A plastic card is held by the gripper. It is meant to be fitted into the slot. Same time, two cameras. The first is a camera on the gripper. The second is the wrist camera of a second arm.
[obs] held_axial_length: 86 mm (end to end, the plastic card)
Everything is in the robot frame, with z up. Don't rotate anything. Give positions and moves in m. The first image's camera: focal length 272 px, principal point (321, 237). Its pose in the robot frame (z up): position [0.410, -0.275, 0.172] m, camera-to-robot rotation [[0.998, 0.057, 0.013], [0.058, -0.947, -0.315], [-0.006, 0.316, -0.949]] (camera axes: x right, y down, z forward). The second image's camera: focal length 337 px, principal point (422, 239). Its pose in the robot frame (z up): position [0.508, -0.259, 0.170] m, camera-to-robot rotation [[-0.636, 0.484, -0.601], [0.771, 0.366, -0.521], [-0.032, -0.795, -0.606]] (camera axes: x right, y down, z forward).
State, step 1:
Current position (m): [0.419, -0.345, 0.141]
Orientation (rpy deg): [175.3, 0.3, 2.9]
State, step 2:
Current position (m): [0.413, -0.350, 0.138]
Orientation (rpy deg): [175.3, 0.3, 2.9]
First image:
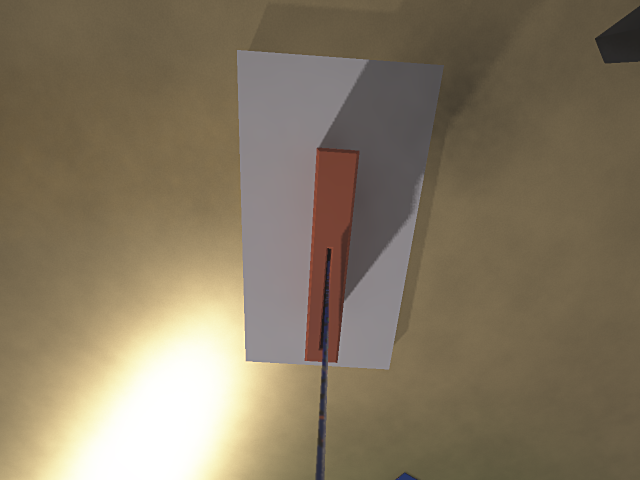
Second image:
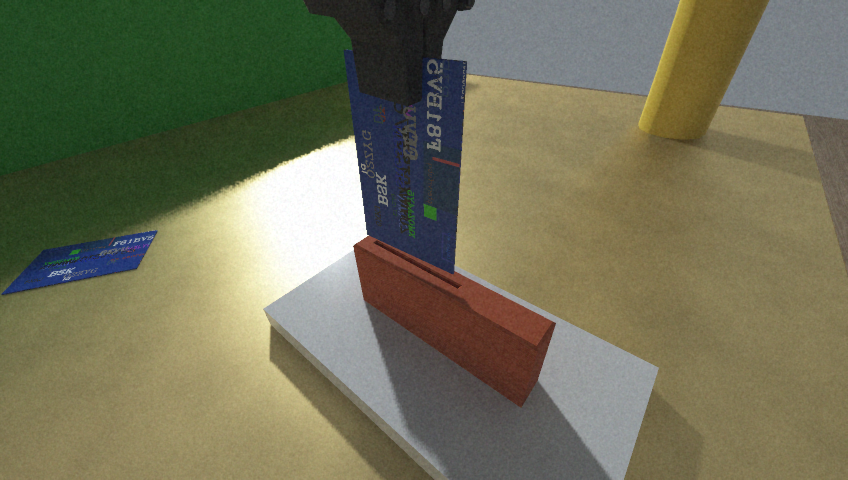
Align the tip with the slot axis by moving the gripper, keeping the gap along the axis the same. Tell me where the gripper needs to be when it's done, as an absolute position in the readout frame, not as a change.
[0.412, -0.347, 0.138]
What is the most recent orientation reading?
[175.3, 0.3, 2.9]
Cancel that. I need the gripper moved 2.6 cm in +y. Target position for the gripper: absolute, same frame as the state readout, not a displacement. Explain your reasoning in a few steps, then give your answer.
Now at [0.413, -0.350, 0.138]
Move by [0.000, 0.026, 0.000]
x: 0.413 + 0.000 = 0.413
y: -0.350 + 0.026 = -0.324
z: 0.138 + 0.000 = 0.138
=> [0.413, -0.324, 0.138]
